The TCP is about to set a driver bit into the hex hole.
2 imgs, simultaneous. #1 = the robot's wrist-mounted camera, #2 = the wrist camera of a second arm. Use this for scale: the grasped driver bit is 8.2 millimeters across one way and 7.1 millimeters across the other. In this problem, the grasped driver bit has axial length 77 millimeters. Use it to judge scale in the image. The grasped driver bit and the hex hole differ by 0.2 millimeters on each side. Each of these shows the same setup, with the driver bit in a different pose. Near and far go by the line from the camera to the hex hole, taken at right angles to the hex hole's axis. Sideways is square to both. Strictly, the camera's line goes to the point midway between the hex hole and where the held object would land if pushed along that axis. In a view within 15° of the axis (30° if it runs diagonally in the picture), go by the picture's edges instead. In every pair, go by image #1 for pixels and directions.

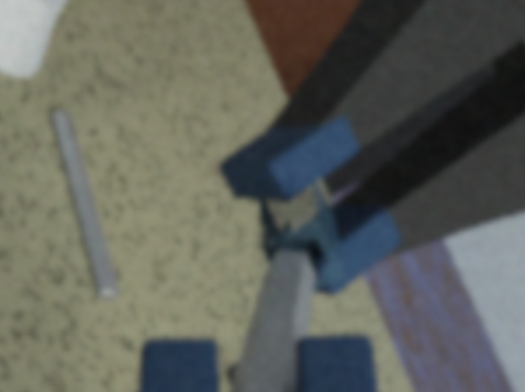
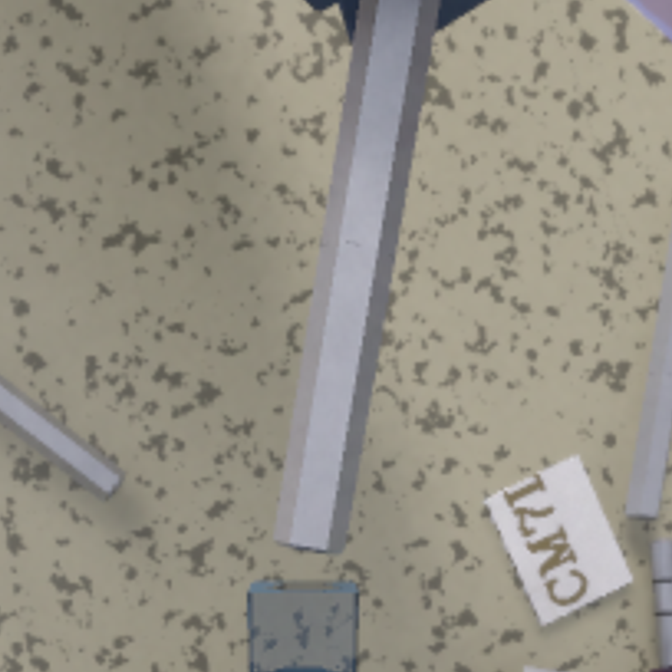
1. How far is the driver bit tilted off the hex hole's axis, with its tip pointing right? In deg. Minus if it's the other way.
4
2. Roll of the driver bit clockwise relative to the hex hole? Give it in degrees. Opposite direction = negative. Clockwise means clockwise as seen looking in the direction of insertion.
2
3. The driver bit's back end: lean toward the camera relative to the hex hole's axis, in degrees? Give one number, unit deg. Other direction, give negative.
9
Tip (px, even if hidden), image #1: [290, 271]
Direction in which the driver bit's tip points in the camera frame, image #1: [0.09, -0.27, 0.96]

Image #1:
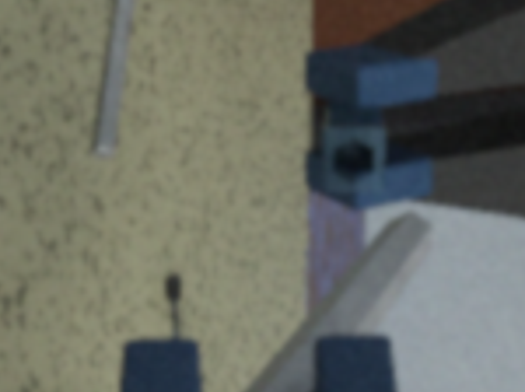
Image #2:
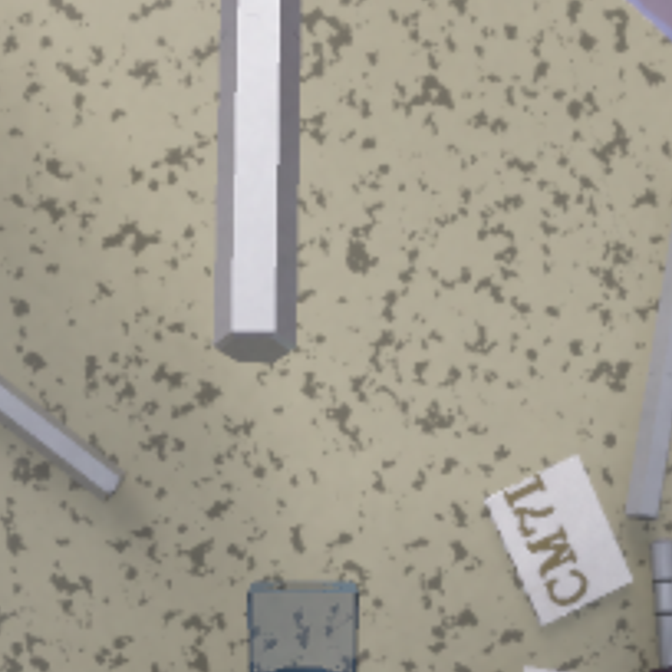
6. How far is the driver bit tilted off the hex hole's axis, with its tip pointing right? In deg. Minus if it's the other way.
16
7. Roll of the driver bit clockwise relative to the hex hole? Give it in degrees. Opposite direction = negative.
0
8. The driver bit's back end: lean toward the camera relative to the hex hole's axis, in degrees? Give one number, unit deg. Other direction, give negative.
2
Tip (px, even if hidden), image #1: [411, 233]
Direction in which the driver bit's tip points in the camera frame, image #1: [0.37, -0.37, 0.85]

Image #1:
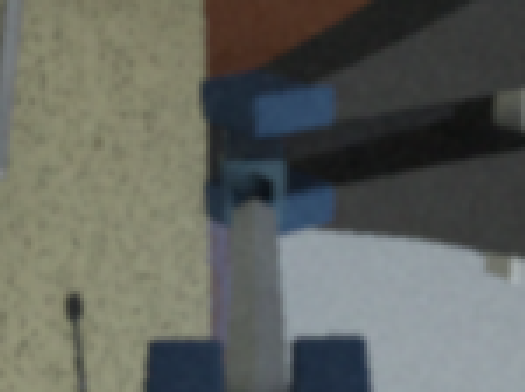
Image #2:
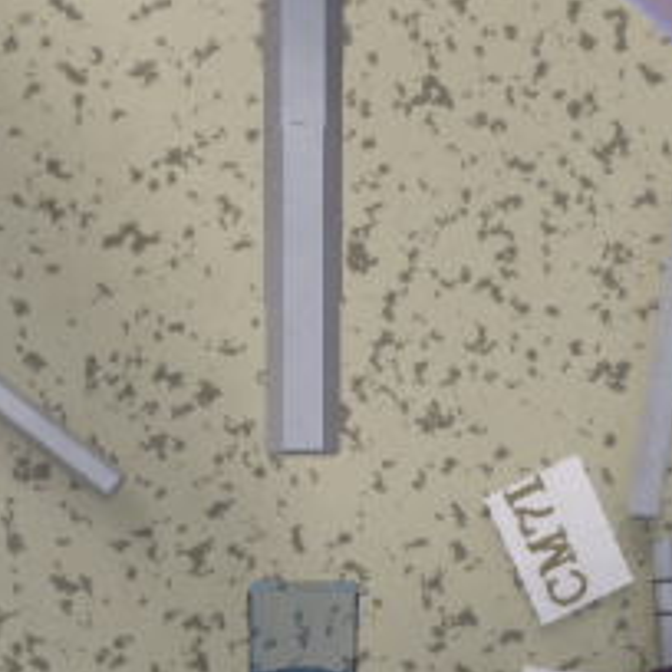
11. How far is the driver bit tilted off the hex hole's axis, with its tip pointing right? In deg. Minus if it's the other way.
0
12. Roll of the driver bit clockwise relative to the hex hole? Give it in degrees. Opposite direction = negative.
0
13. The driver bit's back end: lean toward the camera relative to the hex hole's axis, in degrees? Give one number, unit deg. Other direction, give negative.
0
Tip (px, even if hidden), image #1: [254, 221]
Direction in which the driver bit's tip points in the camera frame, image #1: [0.00, -0.40, 0.91]

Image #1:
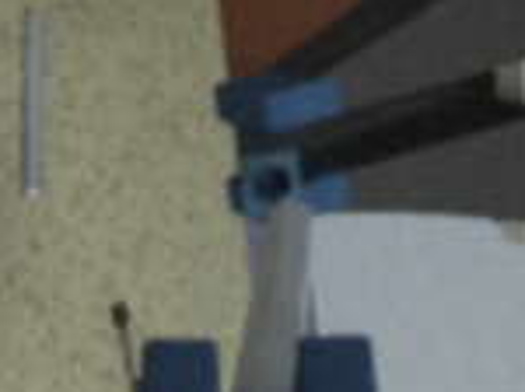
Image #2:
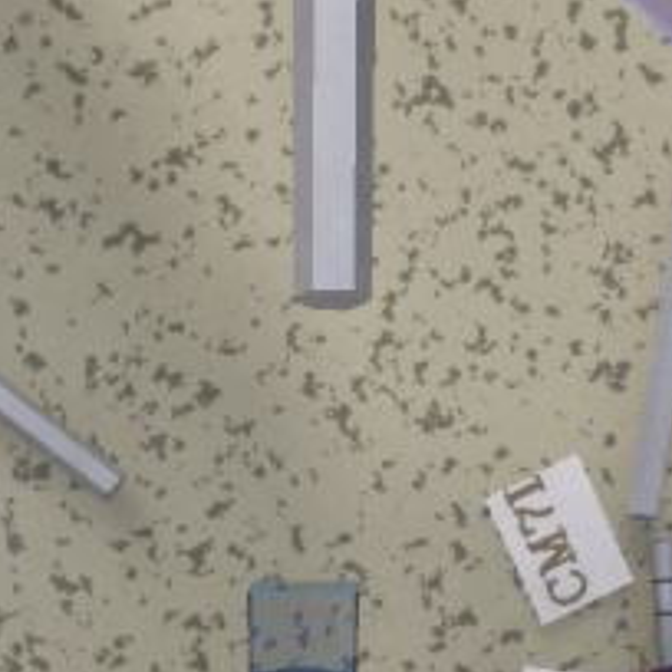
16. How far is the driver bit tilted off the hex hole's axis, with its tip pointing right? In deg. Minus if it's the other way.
5
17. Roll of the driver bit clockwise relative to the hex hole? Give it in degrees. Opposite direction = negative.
0
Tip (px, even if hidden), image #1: [291, 221]
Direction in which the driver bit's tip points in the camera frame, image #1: [0.09, -0.41, 0.91]

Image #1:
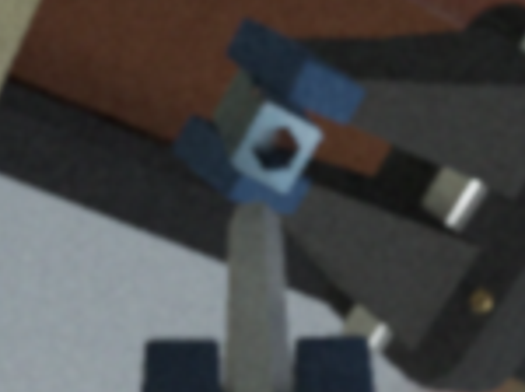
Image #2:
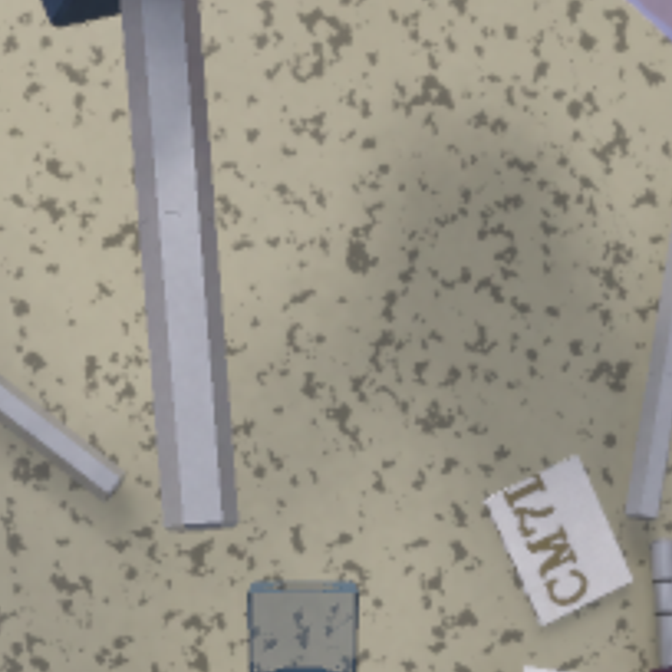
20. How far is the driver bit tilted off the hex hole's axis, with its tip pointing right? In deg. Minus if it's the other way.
7
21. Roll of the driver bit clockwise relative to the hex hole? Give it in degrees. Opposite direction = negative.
-8
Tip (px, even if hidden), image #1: [254, 221]
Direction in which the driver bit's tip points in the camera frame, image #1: [0.00, -0.40, 0.91]
